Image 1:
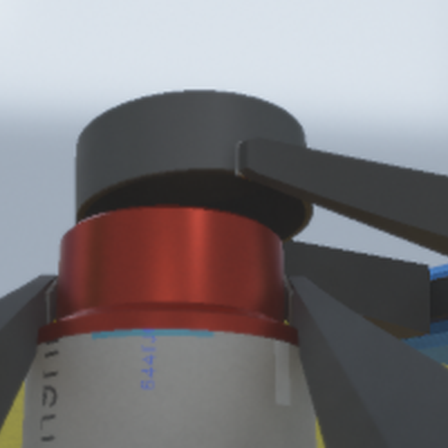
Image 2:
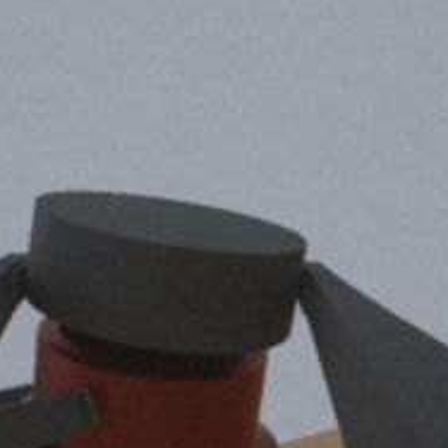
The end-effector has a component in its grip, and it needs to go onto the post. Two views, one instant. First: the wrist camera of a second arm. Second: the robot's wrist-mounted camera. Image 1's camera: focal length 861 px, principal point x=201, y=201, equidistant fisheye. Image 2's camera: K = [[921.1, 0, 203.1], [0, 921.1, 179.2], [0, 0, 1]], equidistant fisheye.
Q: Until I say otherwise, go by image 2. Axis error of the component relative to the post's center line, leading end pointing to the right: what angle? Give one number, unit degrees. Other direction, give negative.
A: -3

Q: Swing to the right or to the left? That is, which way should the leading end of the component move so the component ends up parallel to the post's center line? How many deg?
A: 3° right

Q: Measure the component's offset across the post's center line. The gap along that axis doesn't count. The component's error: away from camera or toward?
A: Toward the camera.

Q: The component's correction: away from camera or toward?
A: Away from the camera.
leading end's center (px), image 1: x=194, y=222
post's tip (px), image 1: x=171, y=246
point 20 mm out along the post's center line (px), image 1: x=172, y=159
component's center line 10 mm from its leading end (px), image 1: x=192, y=180
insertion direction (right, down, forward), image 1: [0.00, 0.92, -0.39]
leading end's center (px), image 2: x=157, y=309
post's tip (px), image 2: x=153, y=333
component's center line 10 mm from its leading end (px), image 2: x=165, y=257
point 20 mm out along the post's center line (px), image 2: x=164, y=234
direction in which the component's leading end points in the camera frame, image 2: [-0.16, 0.98, 0.12]
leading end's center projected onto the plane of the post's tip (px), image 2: x=153, y=343
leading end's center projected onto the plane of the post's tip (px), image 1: x=194, y=252
